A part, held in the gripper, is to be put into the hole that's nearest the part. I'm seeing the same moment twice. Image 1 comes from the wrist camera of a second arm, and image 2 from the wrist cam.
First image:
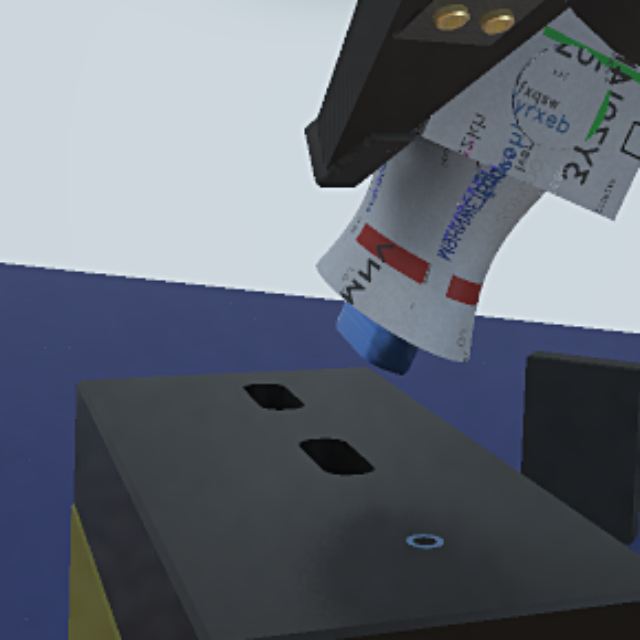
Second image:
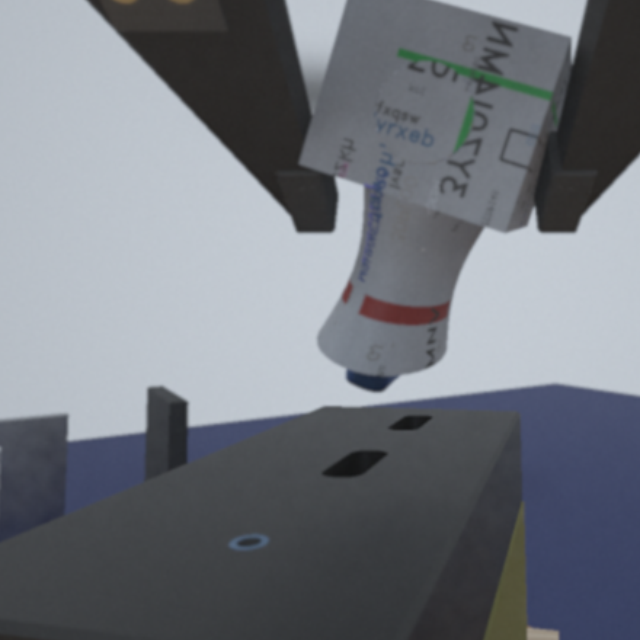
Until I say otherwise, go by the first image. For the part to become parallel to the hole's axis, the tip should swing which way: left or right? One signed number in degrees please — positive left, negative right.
-22.3
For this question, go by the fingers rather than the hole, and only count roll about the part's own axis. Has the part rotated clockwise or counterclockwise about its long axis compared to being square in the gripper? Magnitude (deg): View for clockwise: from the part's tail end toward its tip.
Clockwise, 13.3°
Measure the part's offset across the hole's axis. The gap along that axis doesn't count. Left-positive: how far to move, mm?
5.8 mm
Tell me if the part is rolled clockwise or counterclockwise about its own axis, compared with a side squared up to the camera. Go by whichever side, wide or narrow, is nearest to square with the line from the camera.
Counterclockwise
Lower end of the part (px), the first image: [369, 350]
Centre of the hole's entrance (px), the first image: [335, 455]
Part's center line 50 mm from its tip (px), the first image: [477, 116]
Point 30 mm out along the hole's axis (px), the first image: [341, 303]
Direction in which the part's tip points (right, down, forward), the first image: [-0.42, 0.91, 0.05]
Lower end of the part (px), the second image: [376, 374]
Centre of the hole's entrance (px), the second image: [356, 462]
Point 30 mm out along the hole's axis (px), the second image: [356, 335]
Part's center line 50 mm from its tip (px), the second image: [441, 171]
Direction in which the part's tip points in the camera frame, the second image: [-0.31, 0.94, 0.12]
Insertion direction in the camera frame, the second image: [0.01, 1.00, -0.09]
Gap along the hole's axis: 2.11 cm
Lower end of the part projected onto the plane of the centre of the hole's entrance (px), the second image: [376, 465]
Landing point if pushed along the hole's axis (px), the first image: [365, 456]
